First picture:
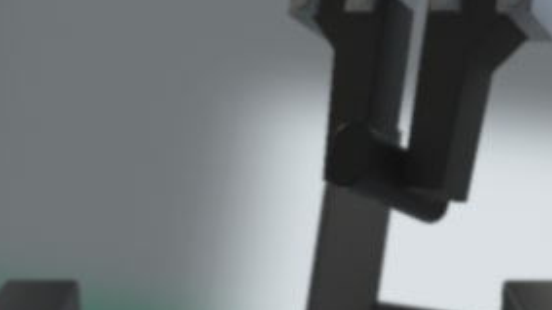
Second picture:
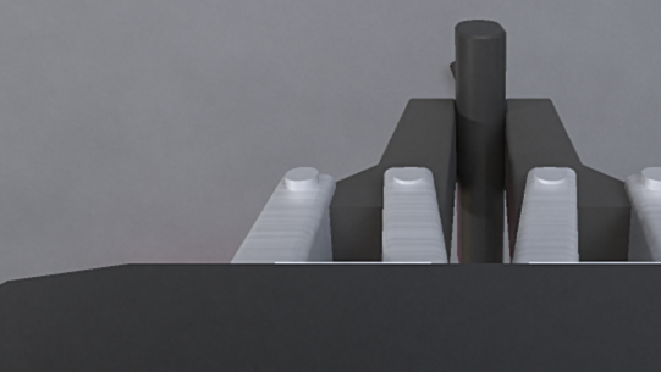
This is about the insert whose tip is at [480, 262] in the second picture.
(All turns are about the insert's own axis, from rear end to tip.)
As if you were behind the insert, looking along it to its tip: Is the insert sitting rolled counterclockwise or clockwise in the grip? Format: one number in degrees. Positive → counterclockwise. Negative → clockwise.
9
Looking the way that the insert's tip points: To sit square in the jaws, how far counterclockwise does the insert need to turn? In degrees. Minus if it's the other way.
-9
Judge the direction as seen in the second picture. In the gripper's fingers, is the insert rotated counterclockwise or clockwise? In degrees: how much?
counterclockwise, 9°
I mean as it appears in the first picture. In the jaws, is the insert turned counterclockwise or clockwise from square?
clockwise
